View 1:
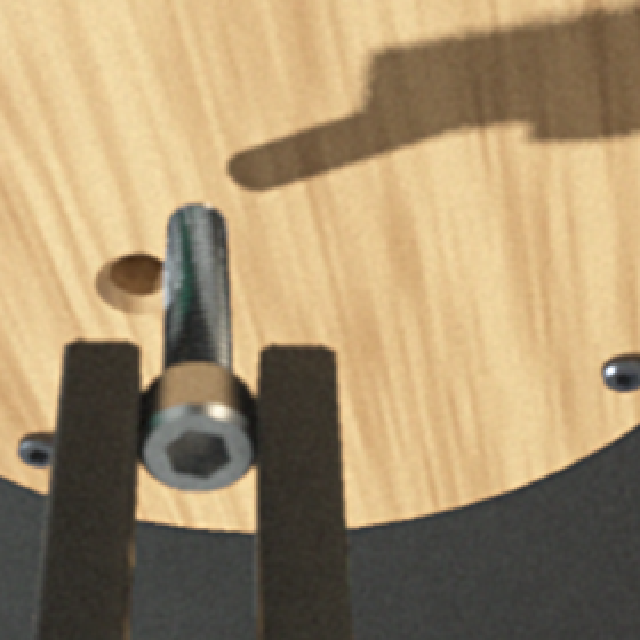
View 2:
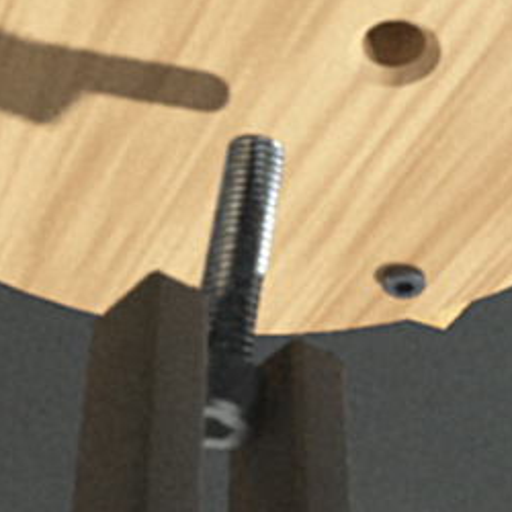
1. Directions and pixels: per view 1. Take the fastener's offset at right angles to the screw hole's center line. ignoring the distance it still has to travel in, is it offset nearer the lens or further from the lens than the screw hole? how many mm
nearer the lens, 14.6 mm
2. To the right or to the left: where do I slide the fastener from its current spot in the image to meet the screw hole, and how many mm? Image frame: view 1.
To the left, 5.3 mm
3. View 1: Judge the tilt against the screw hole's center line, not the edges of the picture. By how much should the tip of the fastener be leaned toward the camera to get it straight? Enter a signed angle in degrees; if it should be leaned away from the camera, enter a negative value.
10°
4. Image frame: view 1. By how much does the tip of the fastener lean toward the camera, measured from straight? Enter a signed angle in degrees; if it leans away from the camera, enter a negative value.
-10°
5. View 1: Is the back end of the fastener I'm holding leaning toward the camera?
Yes.
